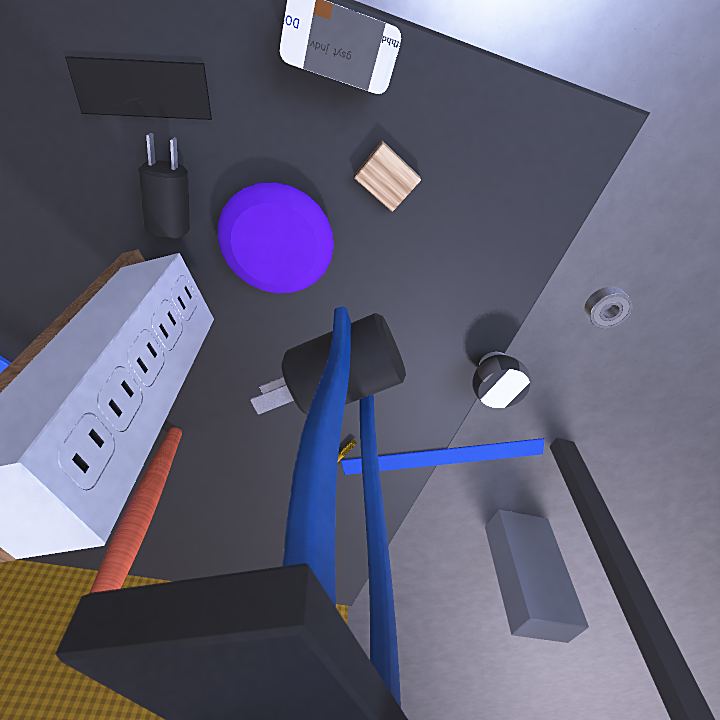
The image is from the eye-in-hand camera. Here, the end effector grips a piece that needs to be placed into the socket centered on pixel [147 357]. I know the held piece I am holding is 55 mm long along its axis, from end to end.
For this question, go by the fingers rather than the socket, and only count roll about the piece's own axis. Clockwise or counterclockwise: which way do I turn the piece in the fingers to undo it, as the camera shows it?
counterclockwise

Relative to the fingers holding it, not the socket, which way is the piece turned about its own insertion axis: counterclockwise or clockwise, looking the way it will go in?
Clockwise

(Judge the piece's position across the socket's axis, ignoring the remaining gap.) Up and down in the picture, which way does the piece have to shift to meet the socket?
Up

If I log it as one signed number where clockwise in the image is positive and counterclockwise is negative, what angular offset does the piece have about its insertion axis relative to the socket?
18.9°

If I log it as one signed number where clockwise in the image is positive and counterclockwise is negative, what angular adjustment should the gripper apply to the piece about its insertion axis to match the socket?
-18.9°

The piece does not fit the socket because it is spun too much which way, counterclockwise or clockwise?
clockwise

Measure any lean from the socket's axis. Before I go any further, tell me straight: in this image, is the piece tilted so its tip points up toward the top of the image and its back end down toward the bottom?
No

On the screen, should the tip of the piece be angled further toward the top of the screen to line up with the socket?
Yes

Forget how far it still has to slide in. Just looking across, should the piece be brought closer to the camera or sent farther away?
farther away

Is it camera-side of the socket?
Yes.
